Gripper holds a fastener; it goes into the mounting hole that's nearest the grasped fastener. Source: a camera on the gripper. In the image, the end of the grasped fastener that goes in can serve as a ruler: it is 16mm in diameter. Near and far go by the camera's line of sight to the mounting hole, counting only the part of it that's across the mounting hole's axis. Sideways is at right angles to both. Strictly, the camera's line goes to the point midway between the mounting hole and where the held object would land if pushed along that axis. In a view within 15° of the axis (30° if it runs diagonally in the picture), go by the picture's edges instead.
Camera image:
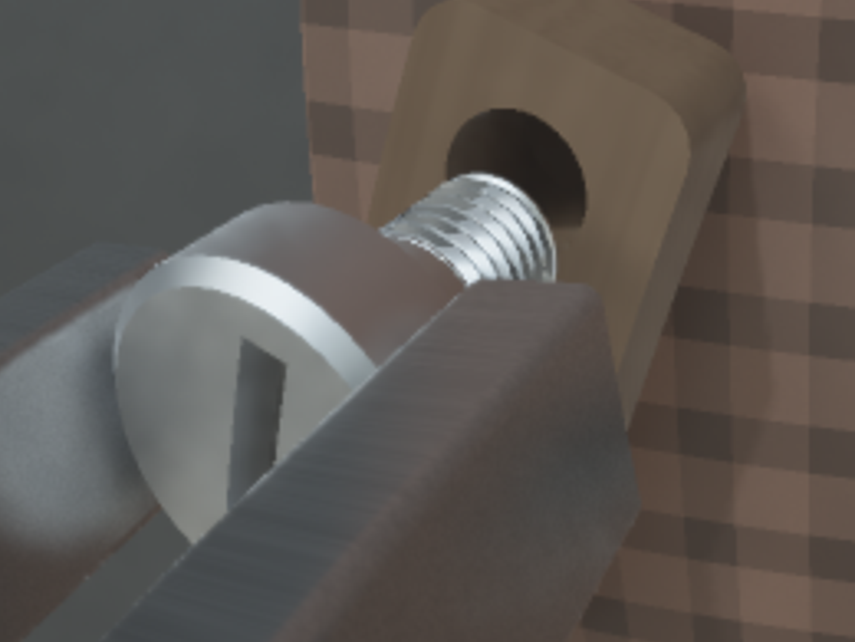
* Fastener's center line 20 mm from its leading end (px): (396, 328)

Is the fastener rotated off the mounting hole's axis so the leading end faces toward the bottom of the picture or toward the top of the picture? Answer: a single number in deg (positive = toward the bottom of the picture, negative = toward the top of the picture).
0
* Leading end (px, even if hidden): (491, 244)
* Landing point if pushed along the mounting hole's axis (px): (523, 216)
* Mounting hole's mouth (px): (514, 186)
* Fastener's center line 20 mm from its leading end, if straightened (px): (396, 328)
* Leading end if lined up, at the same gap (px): (481, 212)
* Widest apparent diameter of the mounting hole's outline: 161 px
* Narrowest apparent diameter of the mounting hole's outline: 131 px
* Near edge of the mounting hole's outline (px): (567, 142)
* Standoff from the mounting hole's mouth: 8.1 mm
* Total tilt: 0 degrees
